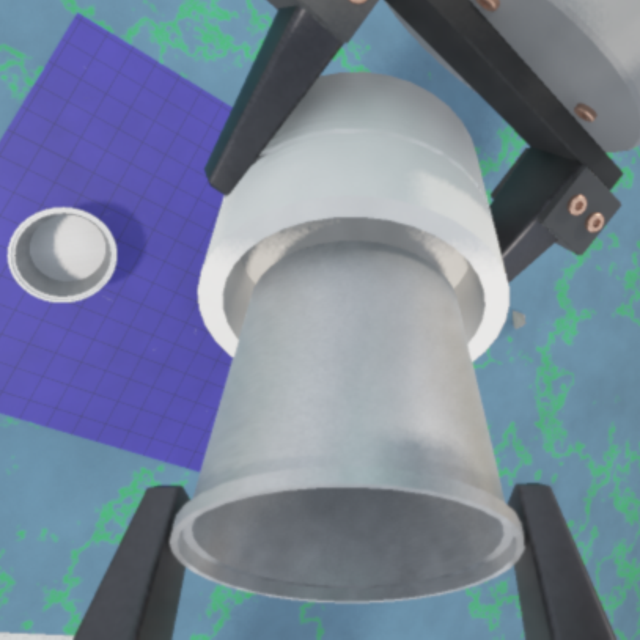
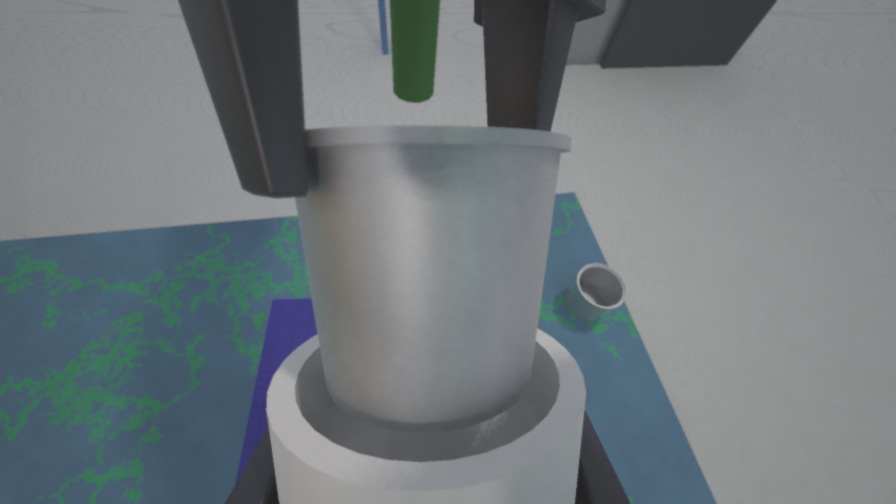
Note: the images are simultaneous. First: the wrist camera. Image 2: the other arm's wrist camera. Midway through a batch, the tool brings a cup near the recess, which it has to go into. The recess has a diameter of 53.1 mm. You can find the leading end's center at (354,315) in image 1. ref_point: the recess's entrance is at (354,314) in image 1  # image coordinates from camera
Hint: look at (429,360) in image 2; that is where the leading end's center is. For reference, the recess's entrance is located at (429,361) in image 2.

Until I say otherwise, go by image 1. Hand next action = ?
It's lined up and straight, so slide it straight in.
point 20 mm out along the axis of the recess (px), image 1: (352,403)
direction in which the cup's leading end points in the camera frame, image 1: [0.00, -0.69, 0.72]
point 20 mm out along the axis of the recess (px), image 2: (428,271)
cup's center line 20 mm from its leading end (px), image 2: (428,270)
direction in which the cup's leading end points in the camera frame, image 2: [0.00, 0.97, 0.23]
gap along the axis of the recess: 0.02 cm
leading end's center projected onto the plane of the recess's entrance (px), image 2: (429,361)
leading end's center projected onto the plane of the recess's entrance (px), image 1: (354,314)
